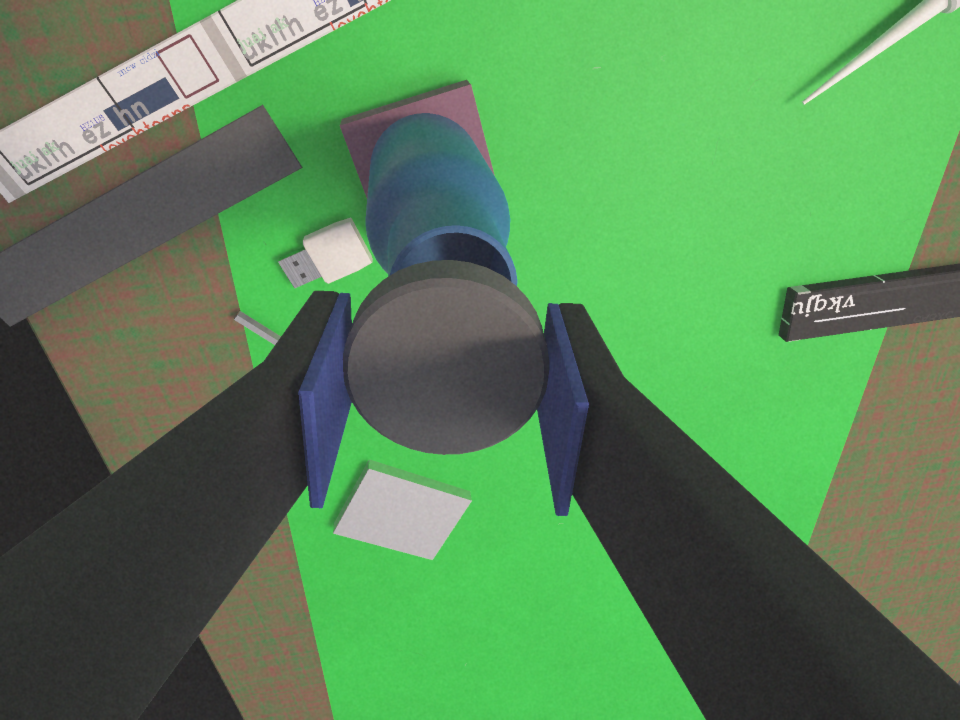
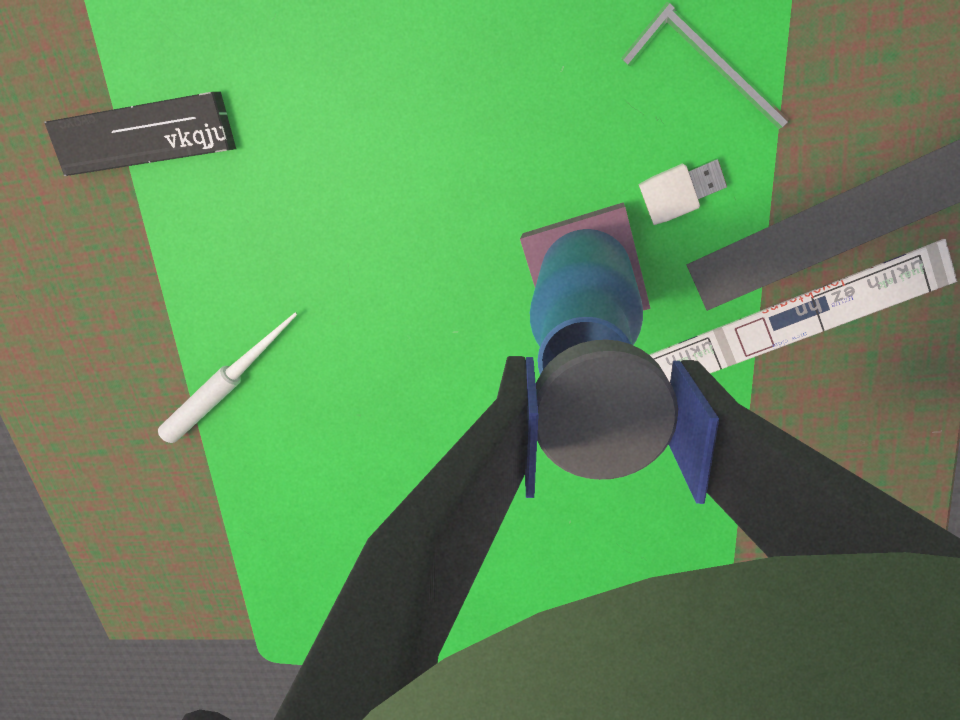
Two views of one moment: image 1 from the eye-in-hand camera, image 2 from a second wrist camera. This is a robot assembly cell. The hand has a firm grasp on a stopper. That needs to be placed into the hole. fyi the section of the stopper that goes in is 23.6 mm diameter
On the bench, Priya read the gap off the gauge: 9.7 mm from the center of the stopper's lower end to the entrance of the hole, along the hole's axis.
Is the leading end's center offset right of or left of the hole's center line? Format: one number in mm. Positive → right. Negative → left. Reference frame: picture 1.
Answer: -1.7
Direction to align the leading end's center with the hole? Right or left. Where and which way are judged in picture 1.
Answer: right
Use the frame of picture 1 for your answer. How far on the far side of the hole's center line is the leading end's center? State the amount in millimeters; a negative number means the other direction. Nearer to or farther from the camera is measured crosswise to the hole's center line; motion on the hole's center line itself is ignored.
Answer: -0.4
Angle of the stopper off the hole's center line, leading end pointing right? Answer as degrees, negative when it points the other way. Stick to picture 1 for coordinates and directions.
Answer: +6
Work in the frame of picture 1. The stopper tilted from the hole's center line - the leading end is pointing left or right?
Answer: right
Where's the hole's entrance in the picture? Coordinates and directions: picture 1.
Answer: (453, 289)
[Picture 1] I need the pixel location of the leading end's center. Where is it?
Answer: (449, 309)
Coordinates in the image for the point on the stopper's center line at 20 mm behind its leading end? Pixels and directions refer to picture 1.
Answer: (447, 363)
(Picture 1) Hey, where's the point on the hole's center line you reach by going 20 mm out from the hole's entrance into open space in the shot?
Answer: (464, 334)
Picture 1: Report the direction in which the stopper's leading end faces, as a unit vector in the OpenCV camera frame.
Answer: [-0.02, -0.51, 0.86]
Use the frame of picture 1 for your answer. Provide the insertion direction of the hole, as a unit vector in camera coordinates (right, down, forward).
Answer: [-0.13, -0.50, 0.85]
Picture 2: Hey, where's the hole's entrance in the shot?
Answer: (585, 362)
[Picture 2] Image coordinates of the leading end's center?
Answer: (592, 377)
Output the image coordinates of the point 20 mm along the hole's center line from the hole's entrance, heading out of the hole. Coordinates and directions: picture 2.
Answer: (585, 393)
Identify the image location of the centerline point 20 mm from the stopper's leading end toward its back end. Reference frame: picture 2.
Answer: (602, 411)
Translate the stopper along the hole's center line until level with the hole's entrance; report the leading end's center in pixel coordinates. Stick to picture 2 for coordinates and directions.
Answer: (592, 363)
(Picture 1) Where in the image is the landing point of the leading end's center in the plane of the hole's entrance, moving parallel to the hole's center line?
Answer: (445, 289)
